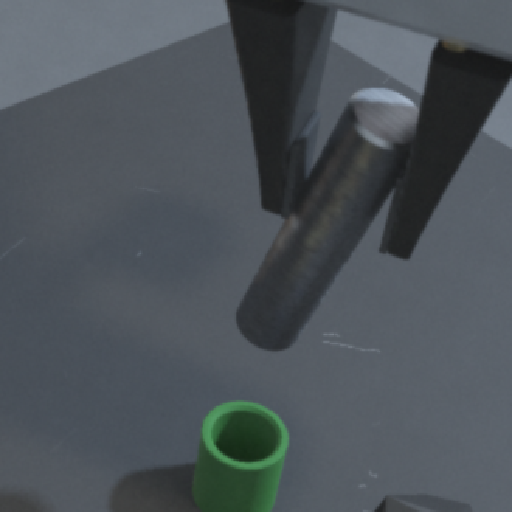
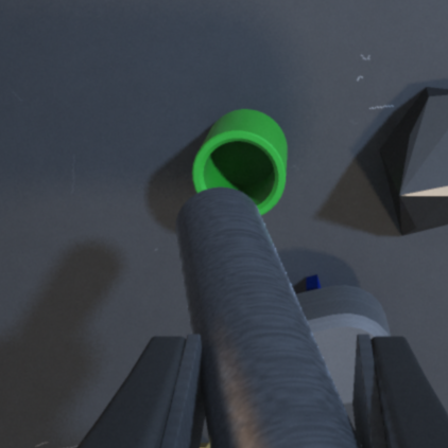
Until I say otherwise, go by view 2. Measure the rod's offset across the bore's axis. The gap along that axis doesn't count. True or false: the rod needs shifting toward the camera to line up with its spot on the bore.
False
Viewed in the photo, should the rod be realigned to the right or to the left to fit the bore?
Right
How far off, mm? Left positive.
1.4 mm
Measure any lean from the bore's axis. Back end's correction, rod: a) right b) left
b
